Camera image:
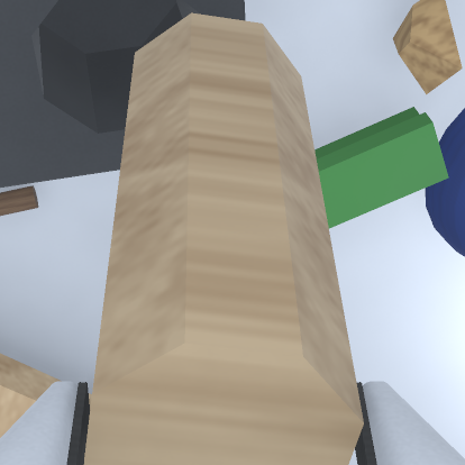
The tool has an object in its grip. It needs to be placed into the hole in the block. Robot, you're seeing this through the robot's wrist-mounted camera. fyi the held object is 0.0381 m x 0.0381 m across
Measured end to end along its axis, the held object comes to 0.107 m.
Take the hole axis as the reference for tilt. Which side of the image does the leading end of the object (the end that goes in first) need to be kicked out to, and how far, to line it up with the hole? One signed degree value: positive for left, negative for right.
9°

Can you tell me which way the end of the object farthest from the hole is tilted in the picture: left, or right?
Left

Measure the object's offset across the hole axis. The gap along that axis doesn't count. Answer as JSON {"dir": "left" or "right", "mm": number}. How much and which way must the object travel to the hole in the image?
{"dir": "left", "mm": 18.2}

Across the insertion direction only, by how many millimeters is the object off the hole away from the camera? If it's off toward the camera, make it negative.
+9.2 mm

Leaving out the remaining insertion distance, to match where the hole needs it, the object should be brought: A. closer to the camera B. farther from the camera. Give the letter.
A
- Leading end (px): (213, 95)
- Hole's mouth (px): (120, 56)
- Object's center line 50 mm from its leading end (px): (215, 219)
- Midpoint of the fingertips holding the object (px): (219, 396)
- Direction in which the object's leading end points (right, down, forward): [0.00, -0.61, 0.79]
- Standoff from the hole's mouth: 14.9 mm
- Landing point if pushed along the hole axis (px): (202, 68)
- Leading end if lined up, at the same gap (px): (126, 84)
